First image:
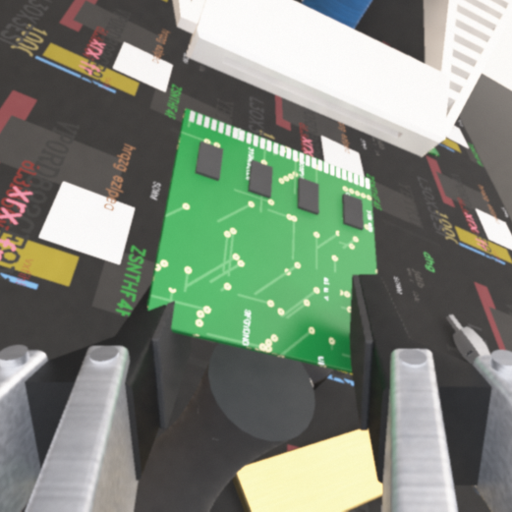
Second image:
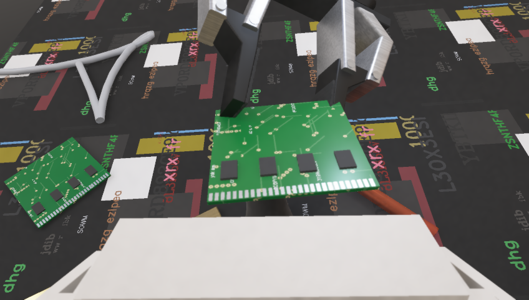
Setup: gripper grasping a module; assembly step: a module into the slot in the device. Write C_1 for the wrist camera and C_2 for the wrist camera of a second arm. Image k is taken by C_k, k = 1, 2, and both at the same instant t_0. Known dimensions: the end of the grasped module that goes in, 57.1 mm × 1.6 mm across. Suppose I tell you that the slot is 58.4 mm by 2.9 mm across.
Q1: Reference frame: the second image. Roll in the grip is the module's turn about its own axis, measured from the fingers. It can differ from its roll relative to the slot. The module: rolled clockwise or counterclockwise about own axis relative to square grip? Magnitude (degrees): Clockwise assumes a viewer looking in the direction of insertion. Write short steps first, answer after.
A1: Across its leading end, its midline runs from [209, 203] to [377, 188]
Square in the fingers, that would run from [214, 171] to [362, 217]
So it's rolled about 29° clockwise
Answer: clockwise, 29°

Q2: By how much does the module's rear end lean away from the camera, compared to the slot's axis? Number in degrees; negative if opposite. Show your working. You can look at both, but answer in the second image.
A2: Leading end at [293, 195]
50 mm back along its center line: [279, 117]
If it were straight, that would be at [285, 132]
The difference has a component of 16.8 px closer to the camera
At about 2.05 px/mm, that's 16.8 / 2.05 = 8.2 mm
Its rear end leans asin(8.2 / 50) = 9° that way, so its leading end points farther from the camera
Answer: -9

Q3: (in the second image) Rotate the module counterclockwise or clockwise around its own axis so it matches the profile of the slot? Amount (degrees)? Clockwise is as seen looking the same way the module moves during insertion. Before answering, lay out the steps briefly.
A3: Across its leading end, its midline runs from [209, 203] to [377, 188]
Matched to the slot, that would run from [209, 200] to [376, 191]
So it's rolled about 3° clockwise
Answer: counterclockwise, 3°

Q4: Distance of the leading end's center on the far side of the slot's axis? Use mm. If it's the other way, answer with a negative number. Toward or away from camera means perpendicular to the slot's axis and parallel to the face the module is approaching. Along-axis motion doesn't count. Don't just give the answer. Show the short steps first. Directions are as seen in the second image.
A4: The second image: leading end at [293, 195], slot at [274, 229]
The first image: leading end at [282, 147], slot at [316, 99]
Let g be the gap along the axis, d the offset away from the second image's camera, and s the offset to the right in the second image
s ≈ 6.6 mm
In the second image it looks 10.6 mm out along the axis: 0.64 g - 0.76 d + 0.04 s = 10.6
In the first image it looks 14.2 mm out along the axis: 0.76 g + 0.58 d - 0.27 s = 14.2
Solving: g = 19.1 mm, d = 2.5 mm
Answer: +2.5

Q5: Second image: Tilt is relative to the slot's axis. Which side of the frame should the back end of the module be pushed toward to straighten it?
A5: Right
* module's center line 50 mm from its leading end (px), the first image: [275, 312]
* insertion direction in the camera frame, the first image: [0.15, -0.87, 0.47]
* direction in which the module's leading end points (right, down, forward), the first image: [0.03, -0.81, 0.58]
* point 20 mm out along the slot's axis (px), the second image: [273, 189]
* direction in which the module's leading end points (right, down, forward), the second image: [0.06, 0.59, -0.80]
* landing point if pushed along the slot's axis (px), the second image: [298, 234]
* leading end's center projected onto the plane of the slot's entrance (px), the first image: [293, 94]
